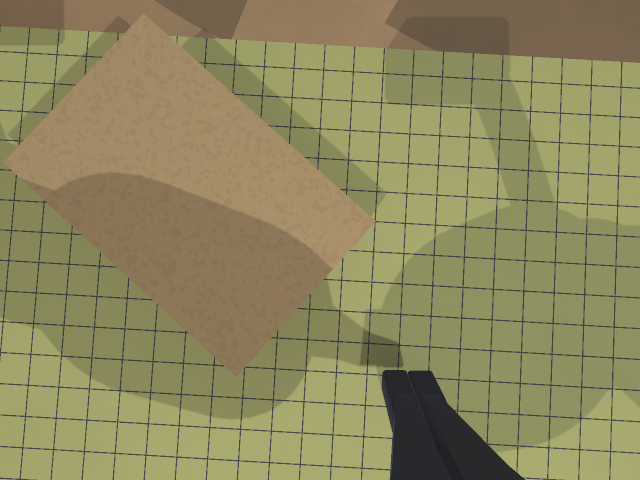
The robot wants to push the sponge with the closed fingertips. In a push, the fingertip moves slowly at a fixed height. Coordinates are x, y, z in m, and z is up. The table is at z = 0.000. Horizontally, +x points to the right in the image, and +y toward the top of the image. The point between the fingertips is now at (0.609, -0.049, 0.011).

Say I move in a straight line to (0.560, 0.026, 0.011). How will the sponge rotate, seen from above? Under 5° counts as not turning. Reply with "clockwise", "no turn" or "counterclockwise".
counterclockwise

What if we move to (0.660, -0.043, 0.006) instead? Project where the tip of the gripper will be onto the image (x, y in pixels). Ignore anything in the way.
(527, 362)

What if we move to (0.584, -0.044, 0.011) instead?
(343, 368)

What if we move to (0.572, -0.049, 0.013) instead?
(314, 381)

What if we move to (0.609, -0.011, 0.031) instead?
(422, 291)
